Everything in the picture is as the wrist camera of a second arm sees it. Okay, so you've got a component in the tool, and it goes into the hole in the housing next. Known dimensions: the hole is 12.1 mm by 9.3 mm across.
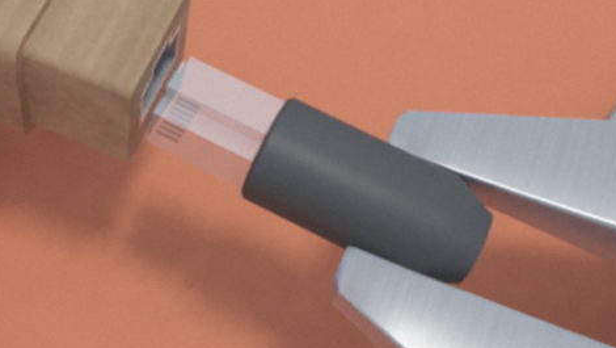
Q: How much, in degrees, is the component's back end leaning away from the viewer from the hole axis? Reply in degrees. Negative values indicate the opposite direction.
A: 0

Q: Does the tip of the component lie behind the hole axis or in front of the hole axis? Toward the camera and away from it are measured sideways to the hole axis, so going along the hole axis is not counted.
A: In front

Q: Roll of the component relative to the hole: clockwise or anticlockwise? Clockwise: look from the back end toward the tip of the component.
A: Clockwise

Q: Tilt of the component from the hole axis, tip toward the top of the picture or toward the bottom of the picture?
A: Up

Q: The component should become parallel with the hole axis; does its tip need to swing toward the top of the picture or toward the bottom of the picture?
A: Down
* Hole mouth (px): (159, 76)
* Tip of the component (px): (167, 98)
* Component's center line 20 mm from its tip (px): (297, 162)
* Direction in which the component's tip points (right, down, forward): [-0.88, -0.44, 0.16]
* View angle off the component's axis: 80°
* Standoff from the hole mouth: 3.0 mm
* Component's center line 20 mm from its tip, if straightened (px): (301, 152)
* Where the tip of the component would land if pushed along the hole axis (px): (148, 90)
